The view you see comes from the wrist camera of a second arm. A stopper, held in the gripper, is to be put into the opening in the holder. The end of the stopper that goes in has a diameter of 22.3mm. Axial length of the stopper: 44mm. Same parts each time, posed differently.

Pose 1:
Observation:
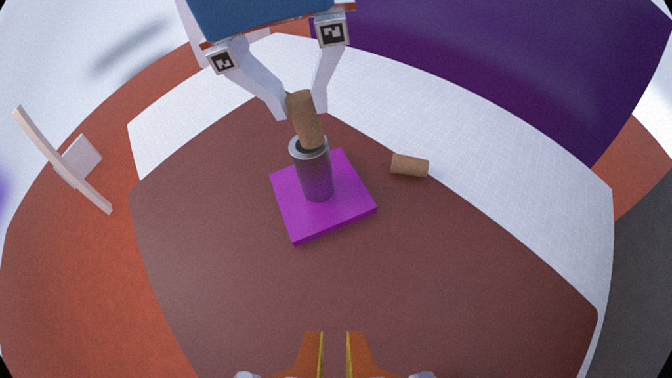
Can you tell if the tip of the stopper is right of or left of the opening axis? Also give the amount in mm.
right, 4.5 mm
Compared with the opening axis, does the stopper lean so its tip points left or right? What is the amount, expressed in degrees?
right, 4 deg
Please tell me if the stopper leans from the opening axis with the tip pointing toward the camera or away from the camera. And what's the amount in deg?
toward, 10 deg
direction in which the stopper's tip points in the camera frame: [0.18, 0.69, 0.70]

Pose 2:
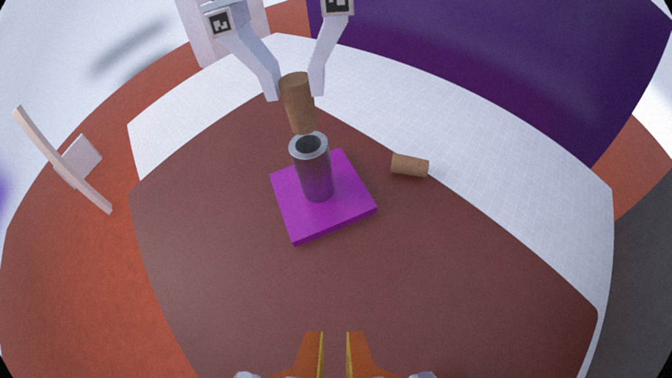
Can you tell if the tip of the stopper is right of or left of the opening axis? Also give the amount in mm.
right, 0.3 mm
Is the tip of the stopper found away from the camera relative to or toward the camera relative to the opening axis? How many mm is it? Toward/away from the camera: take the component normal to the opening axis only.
away, 0.1 mm
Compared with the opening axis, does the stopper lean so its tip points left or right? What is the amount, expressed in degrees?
0 deg
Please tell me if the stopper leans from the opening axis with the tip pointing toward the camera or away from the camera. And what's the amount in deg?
toward, 2 deg
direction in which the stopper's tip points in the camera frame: [0.08, 0.61, 0.79]

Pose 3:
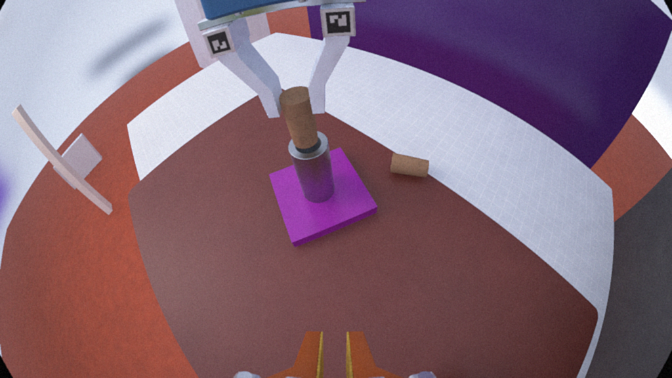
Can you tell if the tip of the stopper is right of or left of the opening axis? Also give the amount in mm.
left, 1.2 mm
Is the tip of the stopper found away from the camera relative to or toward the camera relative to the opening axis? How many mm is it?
toward, 4.8 mm
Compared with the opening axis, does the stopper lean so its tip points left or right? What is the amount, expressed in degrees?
0 deg
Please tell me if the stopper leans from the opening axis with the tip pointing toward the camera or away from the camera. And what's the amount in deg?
0 deg
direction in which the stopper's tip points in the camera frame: [0.08, 0.58, 0.81]

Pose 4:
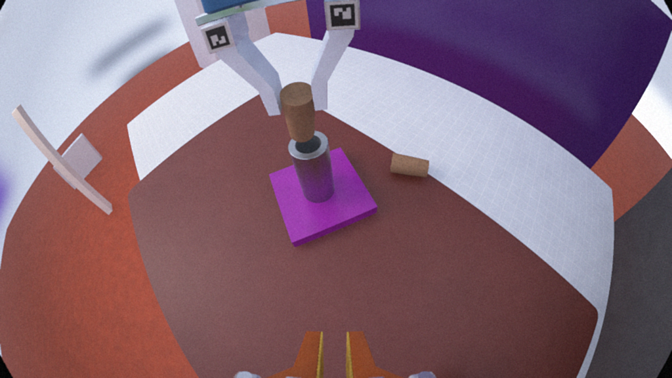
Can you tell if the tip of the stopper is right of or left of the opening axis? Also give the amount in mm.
left, 2.6 mm
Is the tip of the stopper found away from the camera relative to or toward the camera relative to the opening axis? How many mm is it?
toward, 0.2 mm
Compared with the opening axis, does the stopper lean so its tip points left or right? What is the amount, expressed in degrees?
left, 4 deg
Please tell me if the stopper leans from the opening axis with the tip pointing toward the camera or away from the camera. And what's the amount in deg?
away, 12 deg
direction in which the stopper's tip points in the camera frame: [-0.04, 0.41, 0.91]

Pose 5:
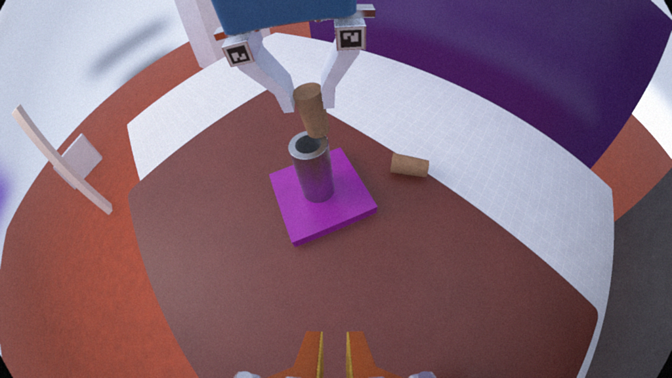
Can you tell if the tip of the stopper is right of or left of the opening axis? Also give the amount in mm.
right, 11.4 mm
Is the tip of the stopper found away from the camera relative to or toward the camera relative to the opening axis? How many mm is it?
away, 13.8 mm
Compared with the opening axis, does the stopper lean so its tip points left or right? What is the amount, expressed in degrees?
right, 5 deg
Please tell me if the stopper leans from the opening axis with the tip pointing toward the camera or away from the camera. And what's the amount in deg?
away, 2 deg
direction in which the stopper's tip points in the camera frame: [0.16, 0.54, 0.83]
